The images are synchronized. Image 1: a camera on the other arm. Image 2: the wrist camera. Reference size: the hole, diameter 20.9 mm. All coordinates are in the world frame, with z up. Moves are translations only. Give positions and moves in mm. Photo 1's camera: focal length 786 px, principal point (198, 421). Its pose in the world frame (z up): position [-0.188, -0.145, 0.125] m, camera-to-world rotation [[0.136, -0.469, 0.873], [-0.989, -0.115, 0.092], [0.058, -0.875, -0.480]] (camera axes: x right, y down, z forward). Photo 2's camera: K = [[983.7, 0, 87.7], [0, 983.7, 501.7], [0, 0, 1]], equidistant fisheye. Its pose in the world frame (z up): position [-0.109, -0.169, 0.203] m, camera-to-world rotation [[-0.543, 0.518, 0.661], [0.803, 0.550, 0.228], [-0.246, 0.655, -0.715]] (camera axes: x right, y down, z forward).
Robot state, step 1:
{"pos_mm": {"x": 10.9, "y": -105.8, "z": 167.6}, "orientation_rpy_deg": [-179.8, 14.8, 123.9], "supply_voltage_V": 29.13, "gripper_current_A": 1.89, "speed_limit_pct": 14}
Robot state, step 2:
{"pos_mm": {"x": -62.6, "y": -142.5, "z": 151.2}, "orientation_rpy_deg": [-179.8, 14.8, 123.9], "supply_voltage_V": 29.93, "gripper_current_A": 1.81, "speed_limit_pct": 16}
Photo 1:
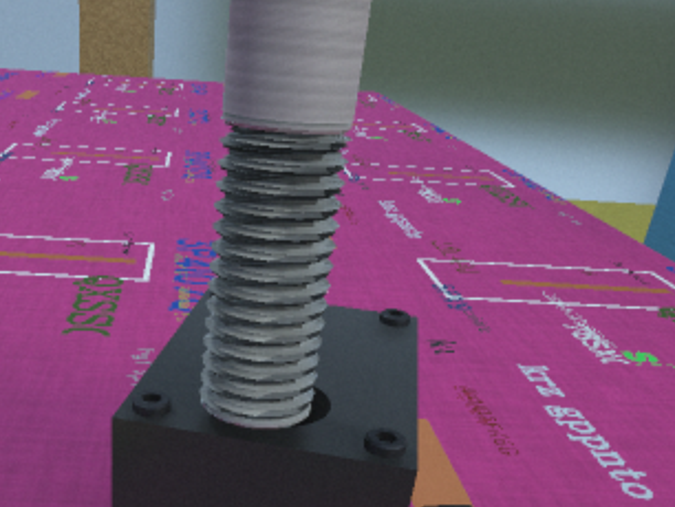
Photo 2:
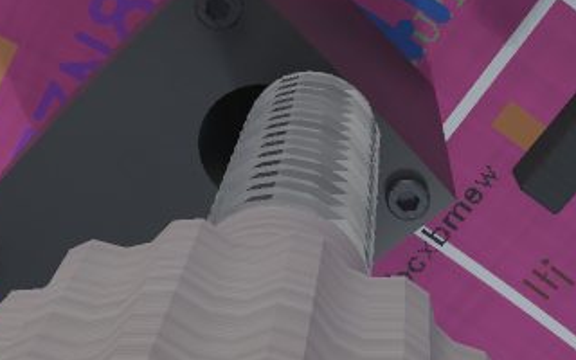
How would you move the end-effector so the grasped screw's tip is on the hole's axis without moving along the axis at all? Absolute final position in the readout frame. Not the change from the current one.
{"x": -54.6, "y": -145.7, "z": 151.2}

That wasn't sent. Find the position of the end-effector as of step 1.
{"x": 10.9, "y": -105.8, "z": 167.6}

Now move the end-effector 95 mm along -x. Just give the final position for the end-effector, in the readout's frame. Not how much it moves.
{"x": -157.6, "y": -142.5, "z": 151.2}
